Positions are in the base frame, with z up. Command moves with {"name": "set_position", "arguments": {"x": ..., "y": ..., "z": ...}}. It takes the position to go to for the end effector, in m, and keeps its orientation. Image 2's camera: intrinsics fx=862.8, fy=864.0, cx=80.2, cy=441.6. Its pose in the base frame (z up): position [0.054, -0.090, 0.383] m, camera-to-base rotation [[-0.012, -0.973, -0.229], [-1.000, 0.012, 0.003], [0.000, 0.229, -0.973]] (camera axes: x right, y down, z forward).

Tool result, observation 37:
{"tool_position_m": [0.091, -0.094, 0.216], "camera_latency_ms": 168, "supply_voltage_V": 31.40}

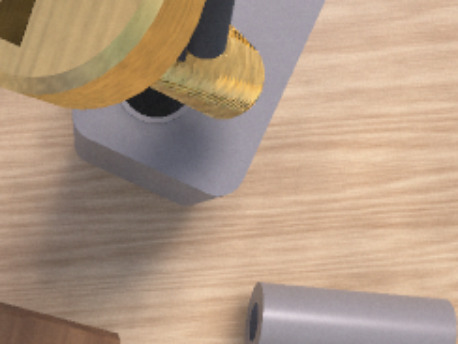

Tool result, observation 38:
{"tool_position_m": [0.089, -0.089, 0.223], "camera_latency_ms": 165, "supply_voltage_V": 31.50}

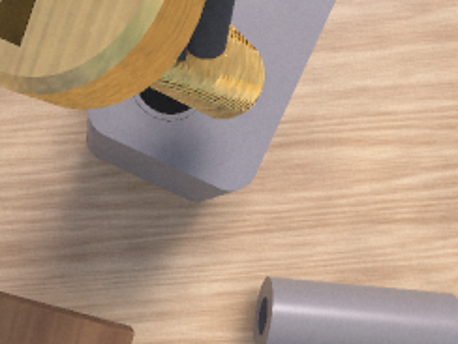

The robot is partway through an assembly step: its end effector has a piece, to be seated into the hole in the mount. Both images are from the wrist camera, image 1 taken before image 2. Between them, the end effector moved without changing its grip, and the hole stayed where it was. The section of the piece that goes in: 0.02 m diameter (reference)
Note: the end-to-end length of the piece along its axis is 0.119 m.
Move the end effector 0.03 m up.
{"name": "set_position", "arguments": {"x": 0.089, "y": -0.089, "z": 0.253}}

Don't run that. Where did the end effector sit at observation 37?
[0.091, -0.094, 0.216]
